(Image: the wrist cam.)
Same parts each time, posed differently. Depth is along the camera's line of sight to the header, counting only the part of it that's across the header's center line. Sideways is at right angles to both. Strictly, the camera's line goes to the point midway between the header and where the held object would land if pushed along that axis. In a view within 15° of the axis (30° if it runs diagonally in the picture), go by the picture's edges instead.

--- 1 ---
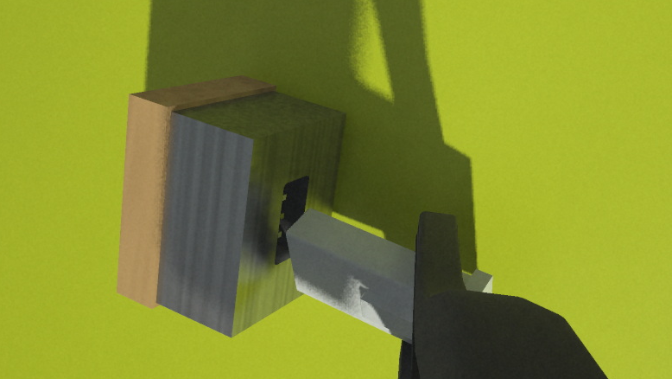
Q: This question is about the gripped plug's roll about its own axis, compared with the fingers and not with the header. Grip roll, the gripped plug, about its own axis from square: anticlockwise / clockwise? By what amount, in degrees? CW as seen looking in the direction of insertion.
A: 26 deg anticlockwise

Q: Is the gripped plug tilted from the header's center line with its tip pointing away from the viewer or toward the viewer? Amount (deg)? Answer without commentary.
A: 0 deg

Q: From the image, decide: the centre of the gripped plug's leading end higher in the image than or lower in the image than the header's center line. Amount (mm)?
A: 2.8 mm lower

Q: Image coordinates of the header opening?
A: (291, 220)

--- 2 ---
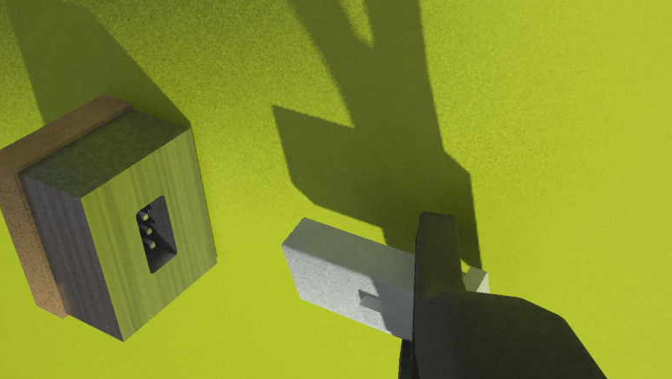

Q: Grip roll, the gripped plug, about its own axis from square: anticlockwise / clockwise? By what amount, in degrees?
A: 30 deg anticlockwise

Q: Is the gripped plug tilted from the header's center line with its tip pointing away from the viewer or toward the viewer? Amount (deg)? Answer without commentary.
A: 0 deg

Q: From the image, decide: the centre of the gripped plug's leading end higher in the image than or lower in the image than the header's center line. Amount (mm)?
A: 4.0 mm higher

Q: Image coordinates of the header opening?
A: (157, 234)

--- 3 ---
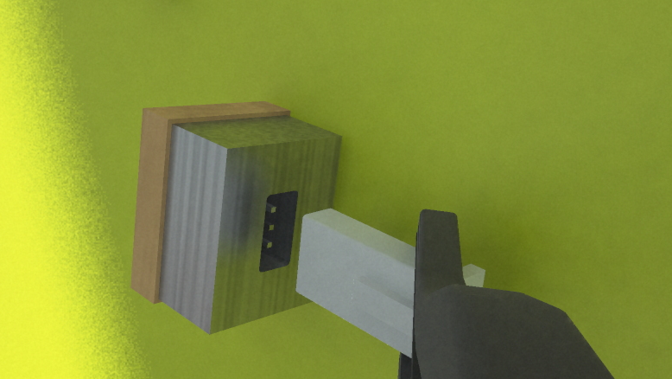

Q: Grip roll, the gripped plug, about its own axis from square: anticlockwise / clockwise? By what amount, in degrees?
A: 0 deg

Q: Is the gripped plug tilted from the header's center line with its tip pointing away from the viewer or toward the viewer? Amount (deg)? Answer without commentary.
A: 0 deg

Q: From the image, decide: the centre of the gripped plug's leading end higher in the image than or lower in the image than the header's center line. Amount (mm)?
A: 0.0 mm

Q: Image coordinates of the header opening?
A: (278, 231)

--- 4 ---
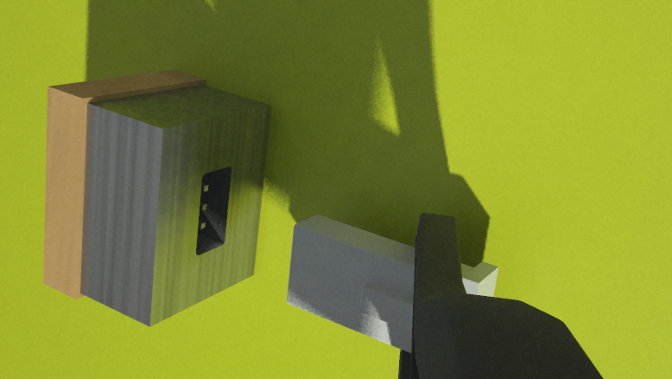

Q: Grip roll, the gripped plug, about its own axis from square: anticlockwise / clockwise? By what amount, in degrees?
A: 0 deg

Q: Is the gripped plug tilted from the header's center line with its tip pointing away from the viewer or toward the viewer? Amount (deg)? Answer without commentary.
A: 1 deg away

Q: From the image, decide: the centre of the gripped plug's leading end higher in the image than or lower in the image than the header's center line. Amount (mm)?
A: 1.5 mm lower

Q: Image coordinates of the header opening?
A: (213, 210)
